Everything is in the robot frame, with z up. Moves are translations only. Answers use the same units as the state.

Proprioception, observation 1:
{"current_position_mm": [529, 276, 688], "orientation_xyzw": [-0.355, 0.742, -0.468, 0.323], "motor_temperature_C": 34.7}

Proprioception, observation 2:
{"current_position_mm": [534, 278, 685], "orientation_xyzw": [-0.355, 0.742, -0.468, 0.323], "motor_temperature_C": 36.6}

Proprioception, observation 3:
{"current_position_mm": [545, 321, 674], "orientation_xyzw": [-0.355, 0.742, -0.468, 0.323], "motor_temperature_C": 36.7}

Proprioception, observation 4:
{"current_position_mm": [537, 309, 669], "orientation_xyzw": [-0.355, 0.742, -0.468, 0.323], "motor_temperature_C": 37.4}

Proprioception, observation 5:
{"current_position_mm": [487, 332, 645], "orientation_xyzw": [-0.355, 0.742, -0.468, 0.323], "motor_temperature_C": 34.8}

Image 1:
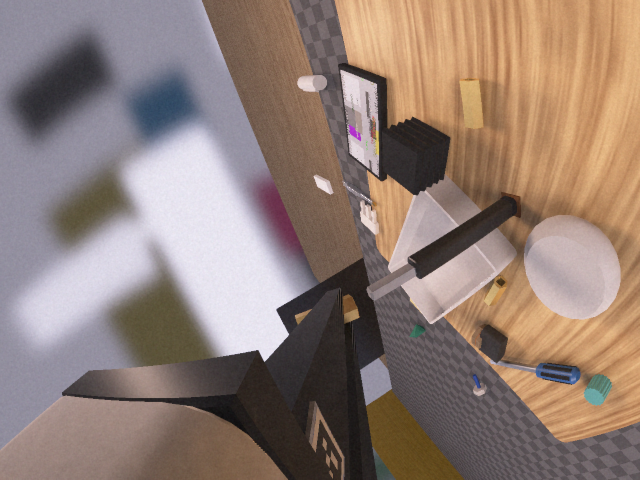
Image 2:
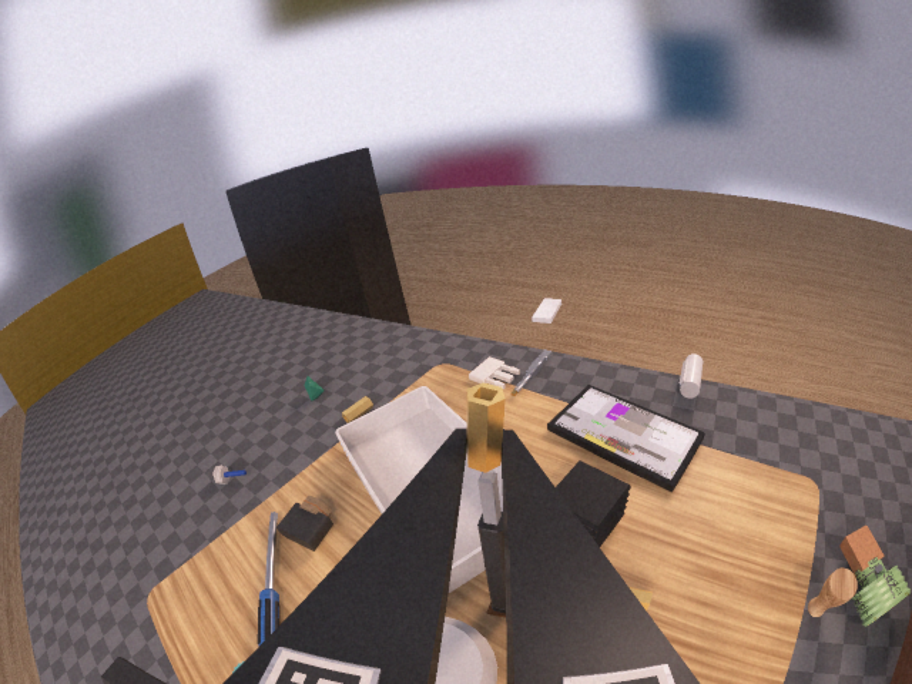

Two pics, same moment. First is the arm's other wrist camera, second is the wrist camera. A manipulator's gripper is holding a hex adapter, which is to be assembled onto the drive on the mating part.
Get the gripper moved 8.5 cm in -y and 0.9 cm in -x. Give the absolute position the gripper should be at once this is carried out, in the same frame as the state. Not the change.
[478, 247, 645]
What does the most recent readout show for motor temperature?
34.8 C
